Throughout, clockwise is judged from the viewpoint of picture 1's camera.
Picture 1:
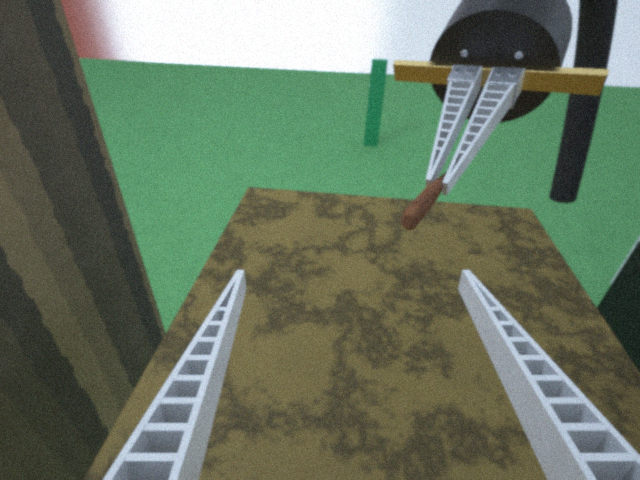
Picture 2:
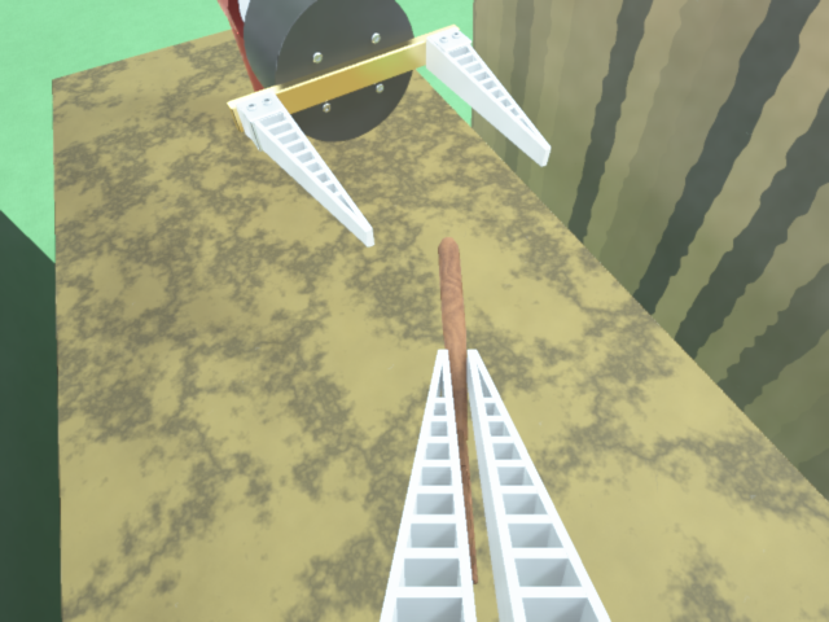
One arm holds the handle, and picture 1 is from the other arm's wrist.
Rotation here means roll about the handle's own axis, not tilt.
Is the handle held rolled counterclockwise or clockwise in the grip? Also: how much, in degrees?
10° clockwise

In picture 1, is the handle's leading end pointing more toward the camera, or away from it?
toward

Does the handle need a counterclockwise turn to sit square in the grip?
yes

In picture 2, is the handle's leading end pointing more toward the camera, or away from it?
away
